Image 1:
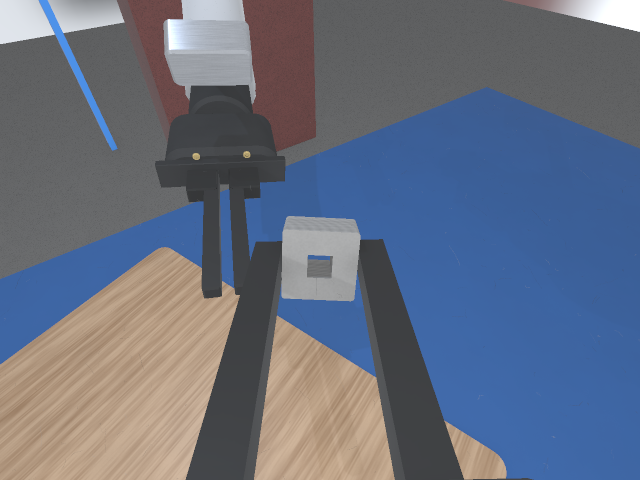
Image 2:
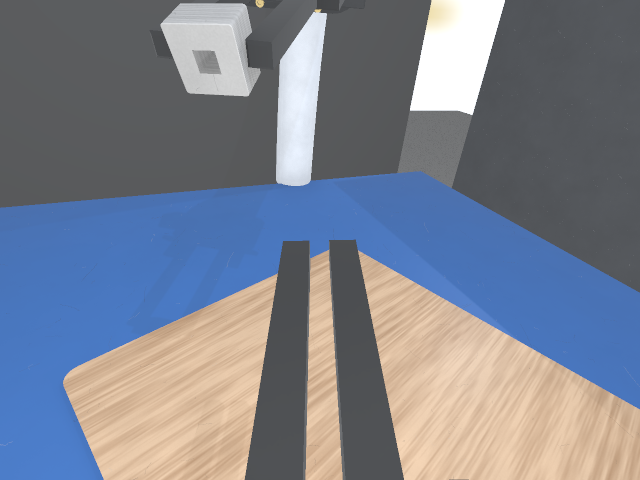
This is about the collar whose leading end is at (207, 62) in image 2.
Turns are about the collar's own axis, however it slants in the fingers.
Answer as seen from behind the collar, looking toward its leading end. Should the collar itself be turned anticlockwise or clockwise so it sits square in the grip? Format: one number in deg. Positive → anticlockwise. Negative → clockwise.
4

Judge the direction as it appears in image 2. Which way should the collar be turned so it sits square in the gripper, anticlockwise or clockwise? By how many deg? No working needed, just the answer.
clockwise, 4°

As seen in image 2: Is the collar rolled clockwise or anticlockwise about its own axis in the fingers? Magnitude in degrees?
anticlockwise, 4°

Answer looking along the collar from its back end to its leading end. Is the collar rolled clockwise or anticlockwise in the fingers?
clockwise
